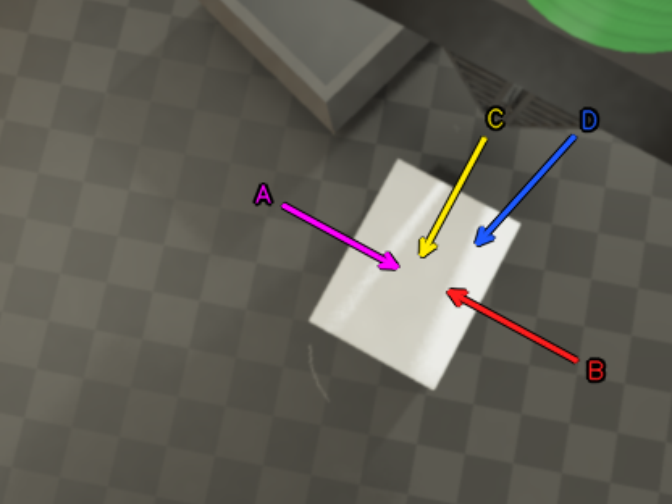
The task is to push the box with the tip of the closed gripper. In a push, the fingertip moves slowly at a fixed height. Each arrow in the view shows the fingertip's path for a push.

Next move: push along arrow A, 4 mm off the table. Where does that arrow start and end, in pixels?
From [284, 205] to [395, 266]

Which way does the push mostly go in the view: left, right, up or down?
right

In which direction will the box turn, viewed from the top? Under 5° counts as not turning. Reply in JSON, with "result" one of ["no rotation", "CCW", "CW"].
{"result": "no rotation"}
